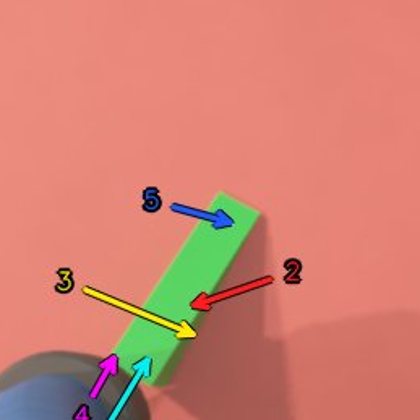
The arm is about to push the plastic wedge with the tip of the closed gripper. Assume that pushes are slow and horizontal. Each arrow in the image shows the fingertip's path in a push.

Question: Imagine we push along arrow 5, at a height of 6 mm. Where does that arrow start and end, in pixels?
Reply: From (173, 206) to (229, 222)

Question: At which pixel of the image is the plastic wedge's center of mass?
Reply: (174, 311)

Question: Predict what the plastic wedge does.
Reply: It slides, and turns clockwise by about 20° (seen from above).
